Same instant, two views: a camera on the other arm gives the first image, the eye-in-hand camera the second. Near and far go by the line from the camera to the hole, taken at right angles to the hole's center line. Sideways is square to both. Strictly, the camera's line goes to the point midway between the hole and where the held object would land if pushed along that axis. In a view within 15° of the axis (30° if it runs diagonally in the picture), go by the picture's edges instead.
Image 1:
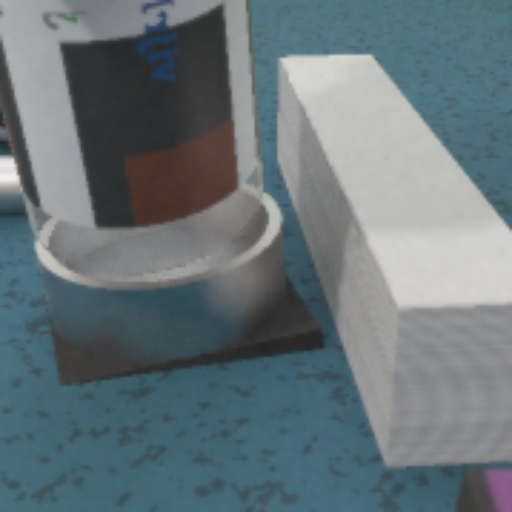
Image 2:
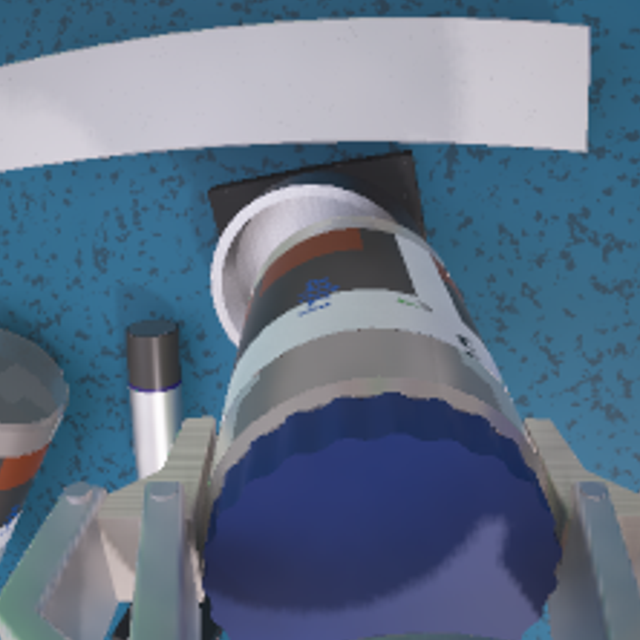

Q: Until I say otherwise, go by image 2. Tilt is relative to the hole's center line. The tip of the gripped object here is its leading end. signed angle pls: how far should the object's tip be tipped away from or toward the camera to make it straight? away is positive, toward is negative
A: -4°

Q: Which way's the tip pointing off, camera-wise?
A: Away from the camera.

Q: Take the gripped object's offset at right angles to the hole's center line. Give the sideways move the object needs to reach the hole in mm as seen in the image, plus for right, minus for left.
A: -13.6 mm

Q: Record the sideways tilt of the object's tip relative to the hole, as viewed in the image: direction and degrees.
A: Left, 10°

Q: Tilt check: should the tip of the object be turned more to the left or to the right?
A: right

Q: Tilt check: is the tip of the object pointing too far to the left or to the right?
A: left
